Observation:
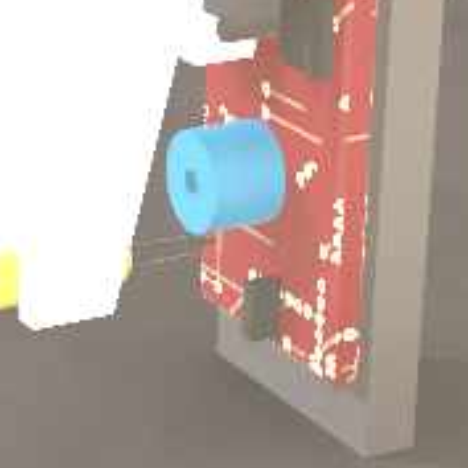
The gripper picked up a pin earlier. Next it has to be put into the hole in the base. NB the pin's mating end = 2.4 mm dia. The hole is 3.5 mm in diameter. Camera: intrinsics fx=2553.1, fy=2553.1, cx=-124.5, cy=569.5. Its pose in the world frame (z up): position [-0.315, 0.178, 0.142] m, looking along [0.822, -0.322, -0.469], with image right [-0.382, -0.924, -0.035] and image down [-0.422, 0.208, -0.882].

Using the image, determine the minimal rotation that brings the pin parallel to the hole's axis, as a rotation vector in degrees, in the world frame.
[0, 0, -1]
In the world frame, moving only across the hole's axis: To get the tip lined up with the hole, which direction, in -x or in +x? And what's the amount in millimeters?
+x, 7.5 mm
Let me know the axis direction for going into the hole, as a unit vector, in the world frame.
[0.00, -1.00, 0.00]
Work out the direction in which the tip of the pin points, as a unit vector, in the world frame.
[0.01, -1.00, 0.00]
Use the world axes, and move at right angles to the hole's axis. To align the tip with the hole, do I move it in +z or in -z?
+z
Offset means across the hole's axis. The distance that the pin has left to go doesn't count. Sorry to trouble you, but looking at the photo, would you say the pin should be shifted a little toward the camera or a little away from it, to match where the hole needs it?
away
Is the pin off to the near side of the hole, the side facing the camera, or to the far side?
near
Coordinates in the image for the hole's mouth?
(191, 182)
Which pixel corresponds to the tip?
(215, 239)
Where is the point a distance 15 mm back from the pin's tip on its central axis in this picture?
(108, 260)
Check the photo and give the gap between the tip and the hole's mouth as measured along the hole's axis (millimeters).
0.5 mm
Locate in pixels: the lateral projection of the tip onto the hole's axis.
(187, 183)
